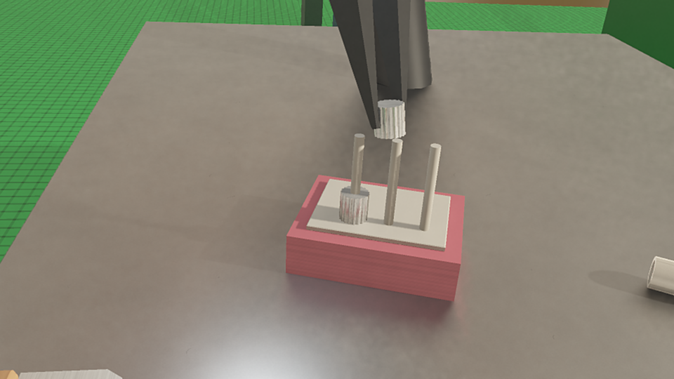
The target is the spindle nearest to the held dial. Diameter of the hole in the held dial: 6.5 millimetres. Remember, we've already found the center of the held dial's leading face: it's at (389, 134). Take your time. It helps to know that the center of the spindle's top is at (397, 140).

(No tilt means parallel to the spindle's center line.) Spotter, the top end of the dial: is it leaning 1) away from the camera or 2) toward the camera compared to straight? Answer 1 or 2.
1
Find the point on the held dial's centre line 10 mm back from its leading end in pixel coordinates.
(389, 118)
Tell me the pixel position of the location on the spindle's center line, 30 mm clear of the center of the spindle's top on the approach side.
(402, 93)
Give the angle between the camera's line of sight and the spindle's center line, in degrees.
67
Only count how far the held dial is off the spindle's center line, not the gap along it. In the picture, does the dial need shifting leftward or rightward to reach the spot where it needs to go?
It needs shifting rightward.
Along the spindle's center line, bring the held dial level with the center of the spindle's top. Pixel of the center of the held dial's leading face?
(389, 139)
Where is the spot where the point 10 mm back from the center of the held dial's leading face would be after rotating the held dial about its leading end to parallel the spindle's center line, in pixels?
(391, 118)
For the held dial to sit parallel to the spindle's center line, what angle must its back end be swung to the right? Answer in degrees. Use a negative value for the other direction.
8
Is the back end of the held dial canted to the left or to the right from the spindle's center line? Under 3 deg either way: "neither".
Left
